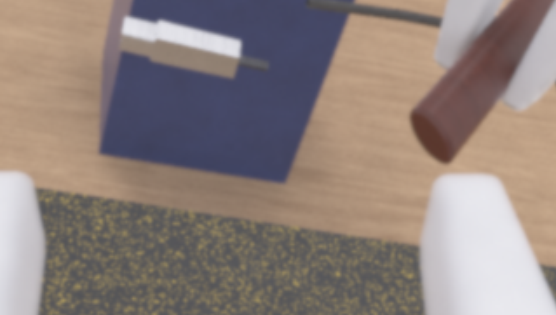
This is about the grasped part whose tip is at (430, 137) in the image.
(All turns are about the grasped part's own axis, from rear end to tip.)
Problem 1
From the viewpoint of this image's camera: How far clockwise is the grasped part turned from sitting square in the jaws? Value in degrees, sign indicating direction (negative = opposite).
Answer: 32
